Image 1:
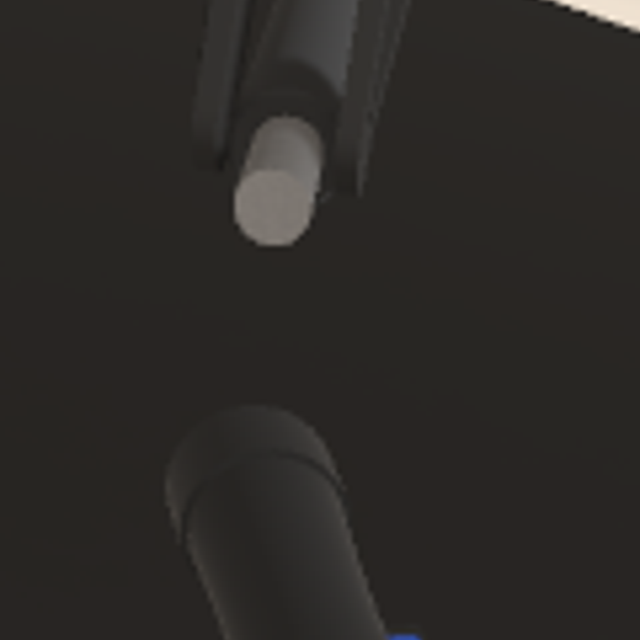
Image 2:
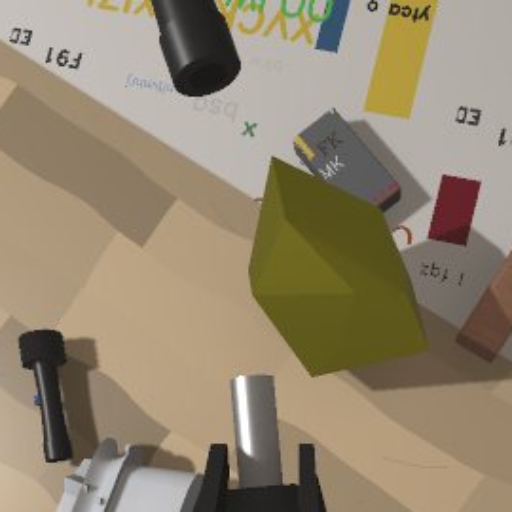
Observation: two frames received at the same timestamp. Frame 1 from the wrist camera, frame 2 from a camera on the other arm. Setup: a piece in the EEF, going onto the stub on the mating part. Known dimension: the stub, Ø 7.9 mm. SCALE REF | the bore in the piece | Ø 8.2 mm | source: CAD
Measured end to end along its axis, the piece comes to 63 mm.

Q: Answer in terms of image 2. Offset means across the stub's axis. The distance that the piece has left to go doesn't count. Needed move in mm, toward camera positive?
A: 3.5 mm
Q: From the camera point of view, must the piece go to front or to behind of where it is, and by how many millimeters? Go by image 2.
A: To front, 3.5 mm
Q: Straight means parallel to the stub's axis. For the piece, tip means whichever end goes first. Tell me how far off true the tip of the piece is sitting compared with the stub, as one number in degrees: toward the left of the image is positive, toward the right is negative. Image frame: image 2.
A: -13.8°
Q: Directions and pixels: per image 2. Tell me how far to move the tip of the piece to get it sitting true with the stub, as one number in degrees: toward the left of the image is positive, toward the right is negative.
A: 13.8°
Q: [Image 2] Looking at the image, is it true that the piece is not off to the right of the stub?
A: Yes
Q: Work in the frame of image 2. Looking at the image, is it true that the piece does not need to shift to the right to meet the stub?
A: No
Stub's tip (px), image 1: (272, 207)
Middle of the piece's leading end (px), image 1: (249, 482)
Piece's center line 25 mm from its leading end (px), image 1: (302, 628)
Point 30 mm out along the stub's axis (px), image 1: (244, 311)
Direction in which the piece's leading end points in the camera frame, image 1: [-0.25, -0.54, 0.81]
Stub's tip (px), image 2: (251, 378)
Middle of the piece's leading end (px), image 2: (208, 76)
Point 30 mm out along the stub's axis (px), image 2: (237, 216)
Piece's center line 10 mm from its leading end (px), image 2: (191, 27)
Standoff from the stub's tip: 58.4 mm
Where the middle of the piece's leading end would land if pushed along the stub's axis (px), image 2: (234, 383)
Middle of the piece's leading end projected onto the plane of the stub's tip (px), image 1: (302, 244)
